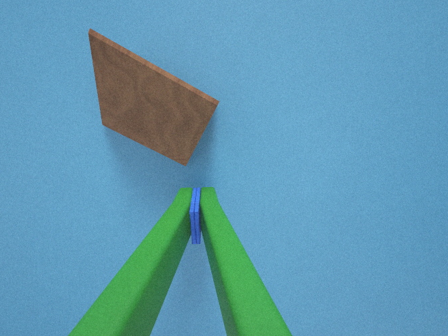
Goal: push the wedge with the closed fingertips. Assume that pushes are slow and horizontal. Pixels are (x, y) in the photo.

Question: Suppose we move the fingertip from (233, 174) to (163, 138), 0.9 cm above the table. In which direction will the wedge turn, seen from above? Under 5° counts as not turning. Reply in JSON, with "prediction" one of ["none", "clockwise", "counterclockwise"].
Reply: {"prediction": "clockwise"}
